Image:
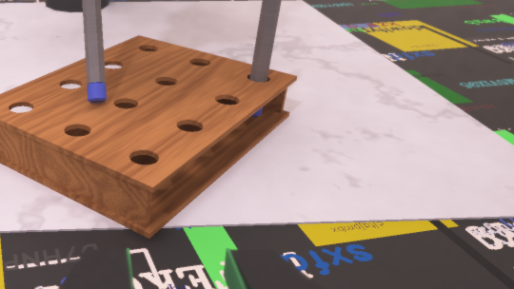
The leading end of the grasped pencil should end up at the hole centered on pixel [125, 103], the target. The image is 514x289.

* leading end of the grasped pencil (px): (97, 101)
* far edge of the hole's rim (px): (125, 97)
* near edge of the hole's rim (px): (126, 108)
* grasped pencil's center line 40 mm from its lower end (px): (92, 25)
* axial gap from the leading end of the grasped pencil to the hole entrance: 0.2 cm
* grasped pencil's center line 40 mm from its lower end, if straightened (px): (98, 24)
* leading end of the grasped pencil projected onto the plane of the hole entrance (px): (97, 106)

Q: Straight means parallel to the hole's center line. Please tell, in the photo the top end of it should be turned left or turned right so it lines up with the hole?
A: right

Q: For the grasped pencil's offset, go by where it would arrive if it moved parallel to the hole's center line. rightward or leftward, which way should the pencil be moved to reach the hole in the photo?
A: rightward

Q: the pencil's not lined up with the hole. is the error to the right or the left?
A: to the left

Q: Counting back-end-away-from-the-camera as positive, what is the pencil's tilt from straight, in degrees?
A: 36 degrees

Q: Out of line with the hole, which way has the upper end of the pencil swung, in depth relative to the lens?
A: Away from the lens

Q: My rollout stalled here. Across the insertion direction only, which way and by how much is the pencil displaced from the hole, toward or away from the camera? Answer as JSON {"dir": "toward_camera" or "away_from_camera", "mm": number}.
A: {"dir": "toward_camera", "mm": 4}
